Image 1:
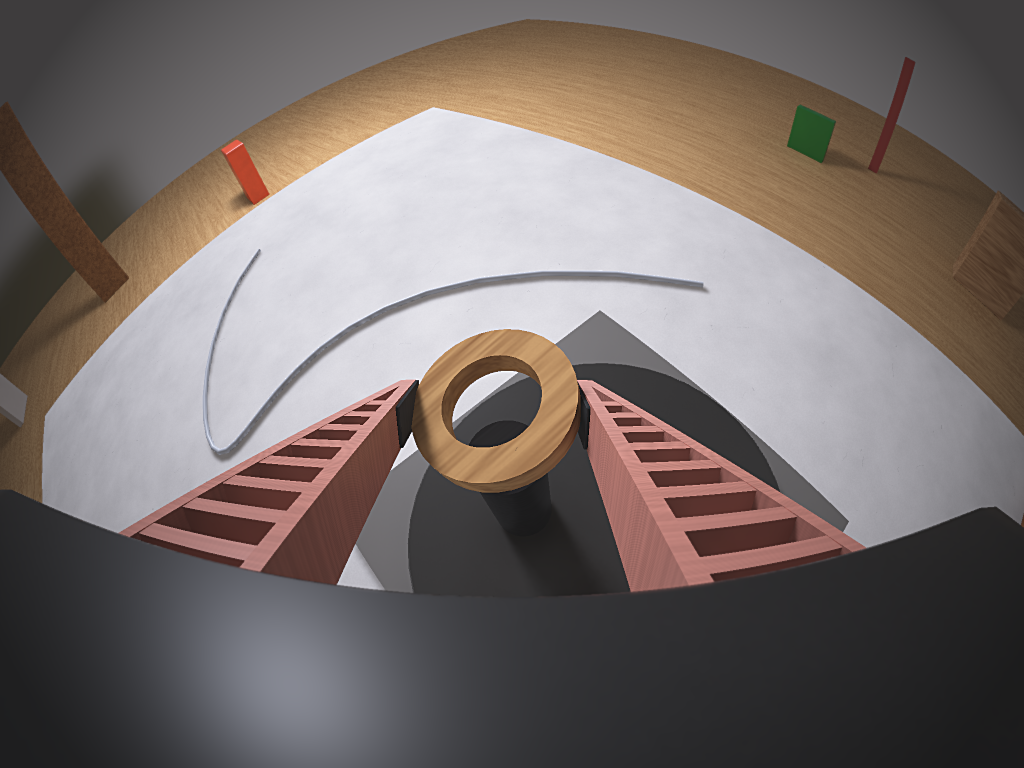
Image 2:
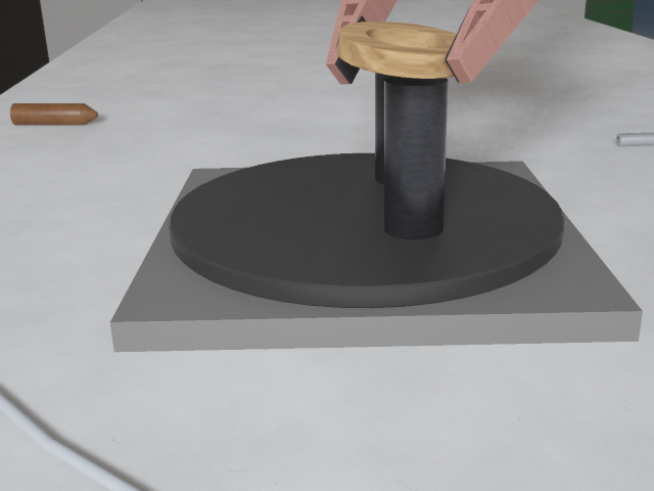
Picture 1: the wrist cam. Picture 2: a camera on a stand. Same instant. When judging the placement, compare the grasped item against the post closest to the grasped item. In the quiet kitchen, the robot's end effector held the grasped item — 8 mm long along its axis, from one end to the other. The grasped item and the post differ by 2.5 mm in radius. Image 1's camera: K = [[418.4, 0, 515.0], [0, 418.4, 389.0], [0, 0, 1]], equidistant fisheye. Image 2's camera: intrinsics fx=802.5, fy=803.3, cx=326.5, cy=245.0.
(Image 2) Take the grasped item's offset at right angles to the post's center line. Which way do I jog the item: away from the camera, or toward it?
away

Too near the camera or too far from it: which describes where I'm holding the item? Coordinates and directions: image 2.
Too near the camera.

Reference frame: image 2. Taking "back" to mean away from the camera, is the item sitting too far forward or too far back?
too far forward

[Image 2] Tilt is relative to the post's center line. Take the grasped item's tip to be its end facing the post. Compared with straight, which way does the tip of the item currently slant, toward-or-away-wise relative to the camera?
Away from the camera

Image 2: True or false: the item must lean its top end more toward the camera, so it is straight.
False

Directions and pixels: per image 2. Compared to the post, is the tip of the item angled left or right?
Left.

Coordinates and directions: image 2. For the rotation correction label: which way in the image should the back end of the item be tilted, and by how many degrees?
Left, 7°

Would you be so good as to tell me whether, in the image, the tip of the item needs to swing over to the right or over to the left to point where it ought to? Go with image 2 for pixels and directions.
It needs to swing 7° over to the right.

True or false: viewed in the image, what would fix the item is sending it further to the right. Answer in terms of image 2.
True
